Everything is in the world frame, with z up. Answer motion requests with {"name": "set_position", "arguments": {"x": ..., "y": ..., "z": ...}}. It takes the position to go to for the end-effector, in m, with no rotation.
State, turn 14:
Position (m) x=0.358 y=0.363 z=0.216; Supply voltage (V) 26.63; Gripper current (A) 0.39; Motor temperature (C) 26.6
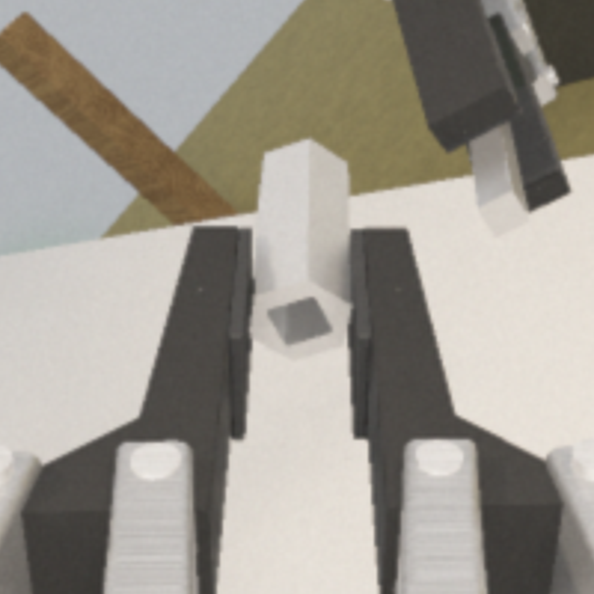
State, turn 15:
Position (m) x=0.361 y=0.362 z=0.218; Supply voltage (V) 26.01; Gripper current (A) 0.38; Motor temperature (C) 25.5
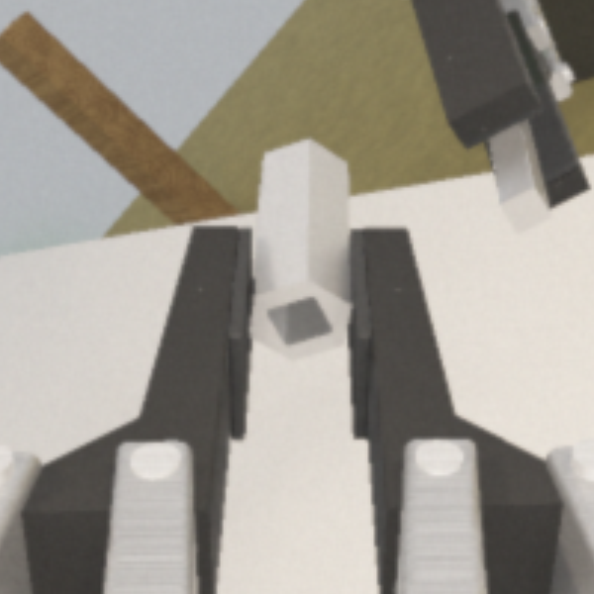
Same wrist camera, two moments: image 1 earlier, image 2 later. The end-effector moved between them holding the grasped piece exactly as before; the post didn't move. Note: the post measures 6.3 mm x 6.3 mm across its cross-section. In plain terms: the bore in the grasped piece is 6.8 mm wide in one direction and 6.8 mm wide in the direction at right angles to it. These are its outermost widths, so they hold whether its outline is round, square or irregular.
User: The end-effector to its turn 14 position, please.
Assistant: {"name": "set_position", "arguments": {"x": 0.358, "y": 0.363, "z": 0.216}}
